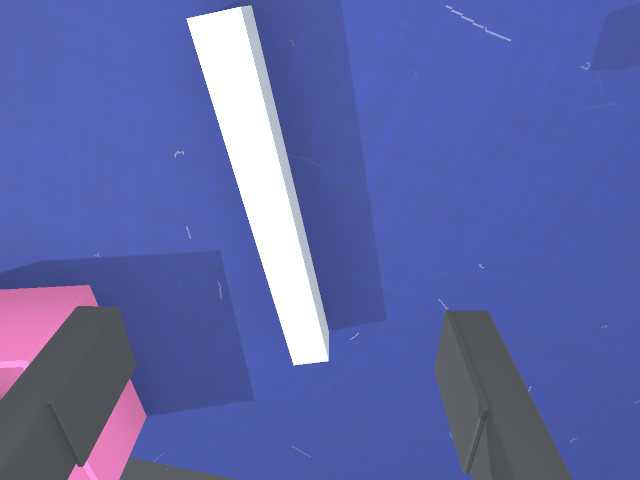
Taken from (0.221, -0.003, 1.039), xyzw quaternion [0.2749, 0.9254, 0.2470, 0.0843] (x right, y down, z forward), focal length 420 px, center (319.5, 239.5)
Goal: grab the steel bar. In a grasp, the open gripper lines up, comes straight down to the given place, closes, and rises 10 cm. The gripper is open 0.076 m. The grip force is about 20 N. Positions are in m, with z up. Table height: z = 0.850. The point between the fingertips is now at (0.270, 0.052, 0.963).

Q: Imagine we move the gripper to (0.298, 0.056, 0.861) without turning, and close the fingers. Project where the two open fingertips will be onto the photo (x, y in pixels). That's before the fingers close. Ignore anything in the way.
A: (181, 215) and (340, 216)

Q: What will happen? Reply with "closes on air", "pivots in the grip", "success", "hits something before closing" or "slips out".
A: success
